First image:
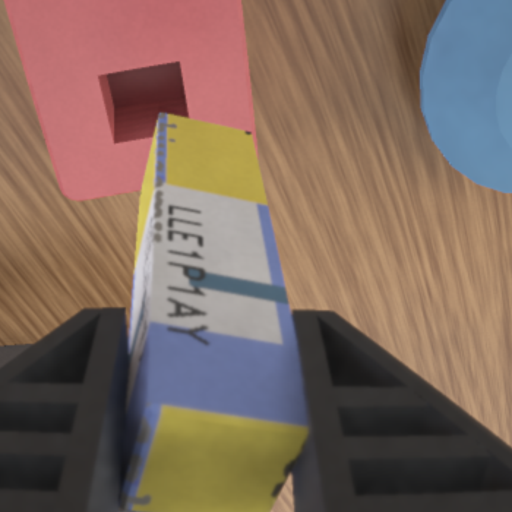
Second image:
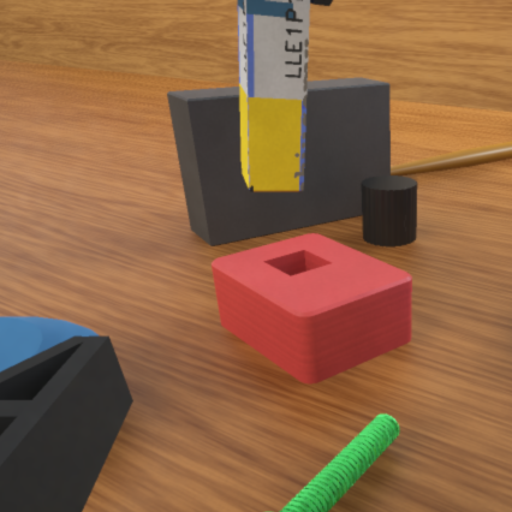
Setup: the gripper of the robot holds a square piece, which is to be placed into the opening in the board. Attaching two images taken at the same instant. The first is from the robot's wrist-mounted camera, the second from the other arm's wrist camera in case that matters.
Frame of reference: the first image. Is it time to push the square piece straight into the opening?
No. Tilt the square piece's tail end 3° right and 7° away from the camera, pivoting on its tip. Twist it 22° counterclockwise, as seen from its tail end. Shift the square piece 6 mm left and 2 mm away from the camera. Then push it straight in.
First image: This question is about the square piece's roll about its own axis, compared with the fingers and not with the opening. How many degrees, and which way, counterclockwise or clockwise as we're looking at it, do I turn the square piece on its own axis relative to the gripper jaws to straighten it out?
14 degrees counterclockwise
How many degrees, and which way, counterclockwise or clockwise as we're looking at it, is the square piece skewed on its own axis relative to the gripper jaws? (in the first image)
14 degrees clockwise
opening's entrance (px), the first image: [145, 103]
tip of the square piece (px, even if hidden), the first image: [194, 161]
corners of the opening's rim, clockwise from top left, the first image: [97, 75], [179, 61], [191, 130], [113, 143]
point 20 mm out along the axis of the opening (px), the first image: [150, 171]
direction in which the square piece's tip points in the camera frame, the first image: [-0.02, -0.63, 0.78]
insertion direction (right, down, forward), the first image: [-0.08, -0.72, 0.69]
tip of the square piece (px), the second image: [272, 182]
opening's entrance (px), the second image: [297, 262]
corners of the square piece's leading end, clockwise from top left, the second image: [243, 174], [291, 174], [301, 191], [251, 191]
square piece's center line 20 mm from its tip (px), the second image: [272, 92]
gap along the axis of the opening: 22 mm
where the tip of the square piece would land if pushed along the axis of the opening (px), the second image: [281, 270]
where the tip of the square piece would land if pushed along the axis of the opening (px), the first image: [182, 87]
